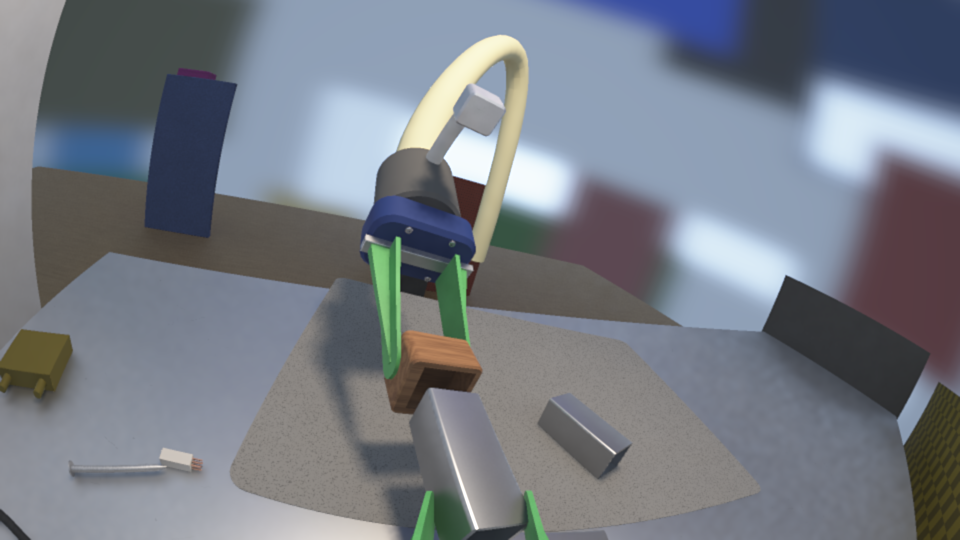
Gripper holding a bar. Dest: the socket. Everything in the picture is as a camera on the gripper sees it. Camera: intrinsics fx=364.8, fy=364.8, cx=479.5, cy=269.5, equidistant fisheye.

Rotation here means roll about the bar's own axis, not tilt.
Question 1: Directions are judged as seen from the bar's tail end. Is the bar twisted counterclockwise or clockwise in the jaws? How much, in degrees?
Clockwise, 28 degrees
